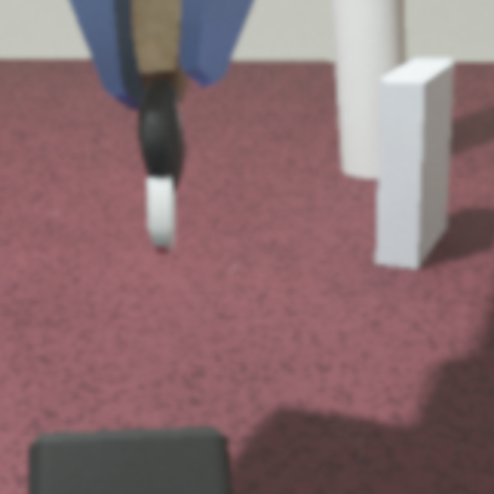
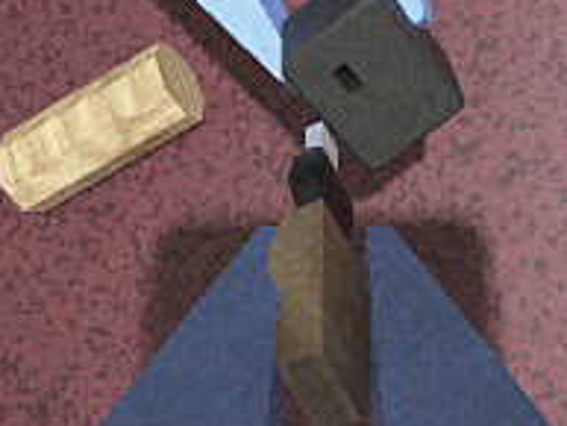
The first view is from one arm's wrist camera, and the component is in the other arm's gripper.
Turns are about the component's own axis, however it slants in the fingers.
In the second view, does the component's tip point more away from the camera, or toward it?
away
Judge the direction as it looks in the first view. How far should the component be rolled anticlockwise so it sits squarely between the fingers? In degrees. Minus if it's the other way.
+26
